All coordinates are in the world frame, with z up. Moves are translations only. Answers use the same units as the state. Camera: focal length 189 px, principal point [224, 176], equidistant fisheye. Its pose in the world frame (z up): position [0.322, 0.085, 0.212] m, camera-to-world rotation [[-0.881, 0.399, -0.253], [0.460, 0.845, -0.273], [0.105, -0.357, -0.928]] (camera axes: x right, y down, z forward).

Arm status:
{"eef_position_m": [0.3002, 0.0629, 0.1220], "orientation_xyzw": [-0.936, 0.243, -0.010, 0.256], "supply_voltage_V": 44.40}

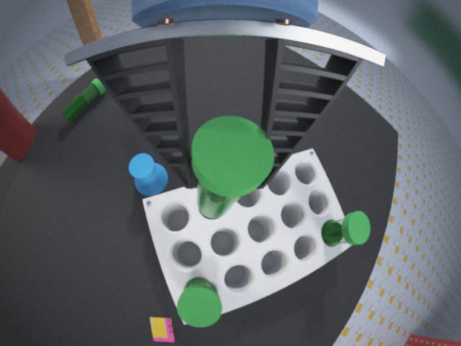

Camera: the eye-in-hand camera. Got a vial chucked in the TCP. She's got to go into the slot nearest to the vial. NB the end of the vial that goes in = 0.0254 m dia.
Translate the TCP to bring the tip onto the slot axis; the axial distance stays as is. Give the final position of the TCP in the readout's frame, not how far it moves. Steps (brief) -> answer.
Now at [0.3002, 0.0629, 0.1220]
Move by [-0.0025, -0.0043, 0.0000]
x: 0.3002 - 0.0025 = 0.2977
y: 0.0629 - 0.0043 = 0.0586
z: 0.1220 + 0.0000 = 0.1220
=> [0.2977, 0.0586, 0.1220]
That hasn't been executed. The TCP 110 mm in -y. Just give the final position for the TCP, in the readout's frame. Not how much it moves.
[0.3002, -0.0471, 0.1220]
